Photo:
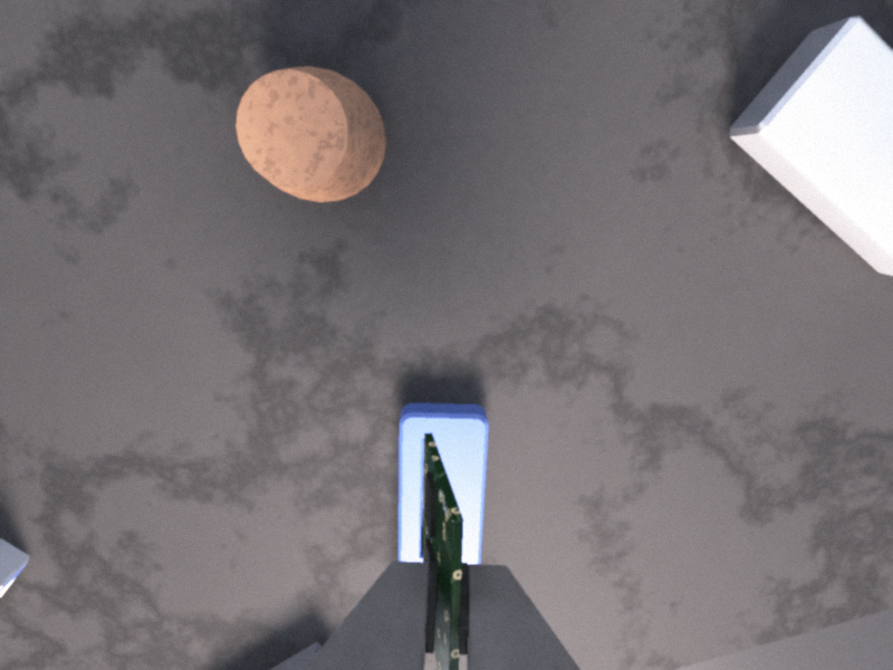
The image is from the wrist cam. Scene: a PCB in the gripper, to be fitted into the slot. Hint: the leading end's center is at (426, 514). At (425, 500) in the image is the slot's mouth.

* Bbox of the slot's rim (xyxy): [420, 439, 430, 557]
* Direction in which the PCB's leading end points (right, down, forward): [-0.18, -0.25, 0.95]
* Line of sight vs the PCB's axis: 33°
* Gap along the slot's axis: 33 mm
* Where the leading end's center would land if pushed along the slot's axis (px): (429, 439)
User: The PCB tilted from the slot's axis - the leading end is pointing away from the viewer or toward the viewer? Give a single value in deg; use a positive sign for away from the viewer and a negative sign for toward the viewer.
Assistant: 3
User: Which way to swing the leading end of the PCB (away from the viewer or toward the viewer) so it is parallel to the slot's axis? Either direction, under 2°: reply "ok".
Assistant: Toward
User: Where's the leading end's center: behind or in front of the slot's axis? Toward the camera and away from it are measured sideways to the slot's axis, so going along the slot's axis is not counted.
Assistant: In front
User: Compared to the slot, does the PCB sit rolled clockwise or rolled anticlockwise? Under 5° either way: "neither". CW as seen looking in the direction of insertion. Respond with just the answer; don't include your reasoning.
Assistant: neither
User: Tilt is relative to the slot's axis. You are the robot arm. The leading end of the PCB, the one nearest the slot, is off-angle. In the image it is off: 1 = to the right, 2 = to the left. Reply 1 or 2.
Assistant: 2
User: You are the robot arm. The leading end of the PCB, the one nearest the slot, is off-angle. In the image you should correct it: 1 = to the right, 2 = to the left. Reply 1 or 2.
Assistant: 1
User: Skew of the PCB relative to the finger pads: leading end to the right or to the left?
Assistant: Left
